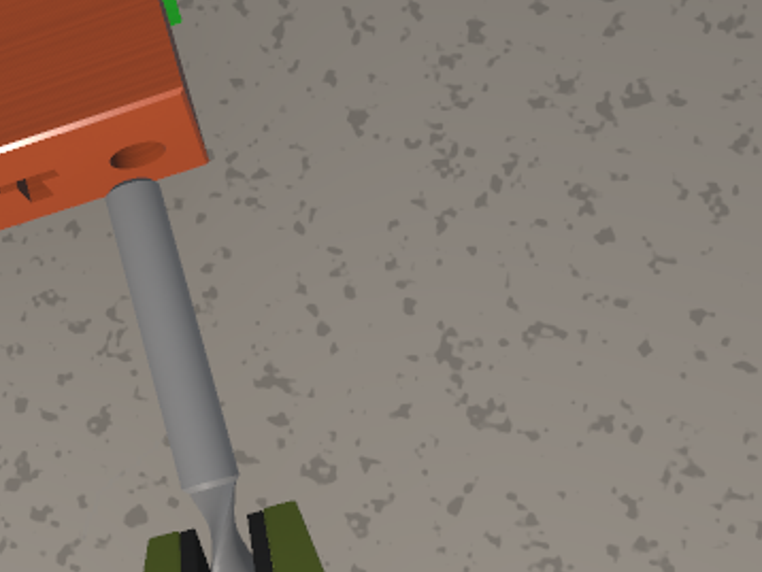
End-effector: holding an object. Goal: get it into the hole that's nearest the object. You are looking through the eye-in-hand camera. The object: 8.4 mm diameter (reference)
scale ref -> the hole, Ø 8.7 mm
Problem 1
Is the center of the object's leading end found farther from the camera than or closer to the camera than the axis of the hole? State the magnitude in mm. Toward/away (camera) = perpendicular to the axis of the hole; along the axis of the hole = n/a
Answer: 0.1 mm farther

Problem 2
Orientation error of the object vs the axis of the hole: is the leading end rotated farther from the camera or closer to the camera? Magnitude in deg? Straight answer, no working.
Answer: 0 degrees

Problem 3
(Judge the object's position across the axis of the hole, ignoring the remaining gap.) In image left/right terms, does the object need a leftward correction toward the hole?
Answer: No

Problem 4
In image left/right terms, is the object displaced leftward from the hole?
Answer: Yes
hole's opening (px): (137, 155)
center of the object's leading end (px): (131, 187)
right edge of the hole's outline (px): (165, 147)
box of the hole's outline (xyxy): [109, 141, 165, 168]
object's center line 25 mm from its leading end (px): (174, 347)
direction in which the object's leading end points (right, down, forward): [-0.25, -0.95, 0.18]
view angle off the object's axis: 69 degrees
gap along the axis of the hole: 4.5 mm
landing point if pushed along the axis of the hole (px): (123, 159)
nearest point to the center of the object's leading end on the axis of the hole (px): (145, 183)
